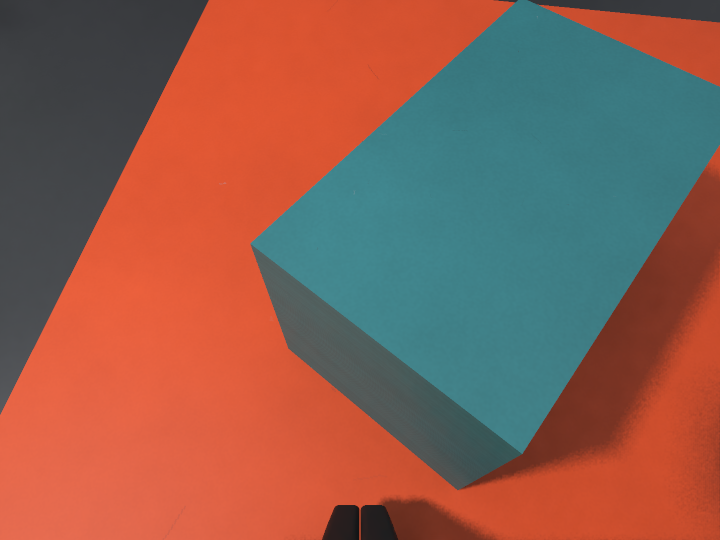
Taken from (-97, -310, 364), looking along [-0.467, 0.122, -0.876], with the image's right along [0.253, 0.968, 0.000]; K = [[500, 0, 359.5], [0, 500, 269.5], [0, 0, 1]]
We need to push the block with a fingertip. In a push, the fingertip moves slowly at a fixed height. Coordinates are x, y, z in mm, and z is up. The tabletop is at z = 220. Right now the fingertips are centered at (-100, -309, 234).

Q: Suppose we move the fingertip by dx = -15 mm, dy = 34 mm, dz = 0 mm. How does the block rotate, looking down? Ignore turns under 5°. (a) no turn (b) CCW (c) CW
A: b

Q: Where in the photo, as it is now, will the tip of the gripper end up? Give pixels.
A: (474, 429)

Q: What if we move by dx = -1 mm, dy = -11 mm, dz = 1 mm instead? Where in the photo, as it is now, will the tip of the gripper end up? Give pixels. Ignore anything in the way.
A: (312, 539)

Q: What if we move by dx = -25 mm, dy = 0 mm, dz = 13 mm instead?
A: (333, 412)
